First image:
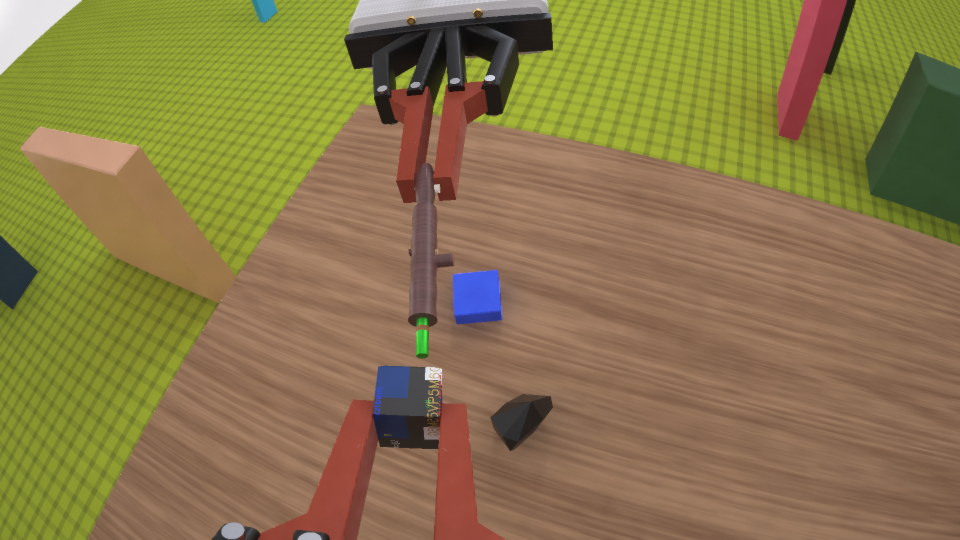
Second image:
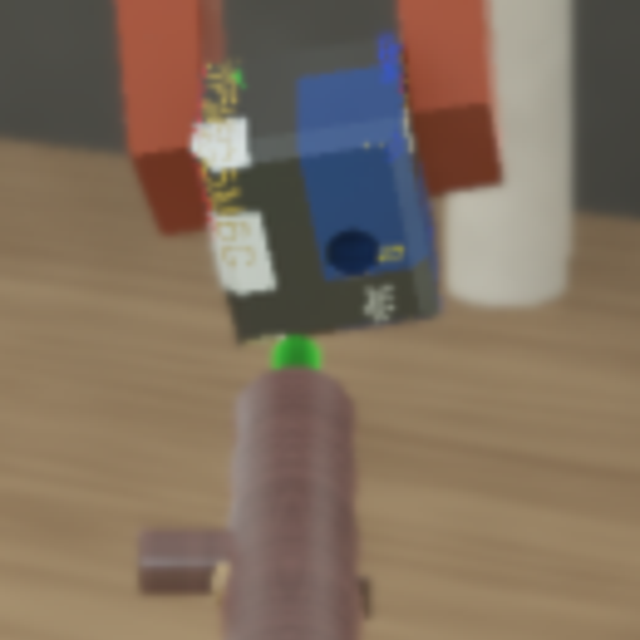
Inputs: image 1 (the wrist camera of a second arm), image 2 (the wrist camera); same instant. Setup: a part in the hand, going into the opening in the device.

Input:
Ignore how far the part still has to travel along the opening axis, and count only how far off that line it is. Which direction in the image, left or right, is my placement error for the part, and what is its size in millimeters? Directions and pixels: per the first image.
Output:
Right, 5 mm
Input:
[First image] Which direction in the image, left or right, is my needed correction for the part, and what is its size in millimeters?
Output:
Left, 5 mm
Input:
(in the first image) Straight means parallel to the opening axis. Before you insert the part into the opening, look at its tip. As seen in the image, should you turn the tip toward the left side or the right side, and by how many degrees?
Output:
The left side, 3.1 degrees
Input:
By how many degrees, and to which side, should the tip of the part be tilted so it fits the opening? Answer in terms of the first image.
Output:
3.1° to the left
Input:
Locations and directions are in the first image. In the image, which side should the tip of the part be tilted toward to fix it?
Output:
Left
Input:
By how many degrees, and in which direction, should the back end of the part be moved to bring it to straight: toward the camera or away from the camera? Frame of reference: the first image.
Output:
9.2°, away from the camera
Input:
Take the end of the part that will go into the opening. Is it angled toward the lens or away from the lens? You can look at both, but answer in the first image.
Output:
Away from the lens
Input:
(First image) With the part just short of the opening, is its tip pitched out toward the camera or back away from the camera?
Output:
Back away from the camera
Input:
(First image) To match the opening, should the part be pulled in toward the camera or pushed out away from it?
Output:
Pulled in
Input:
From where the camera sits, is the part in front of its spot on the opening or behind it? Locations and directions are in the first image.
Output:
behind
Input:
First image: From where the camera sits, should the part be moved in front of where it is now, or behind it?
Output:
in front
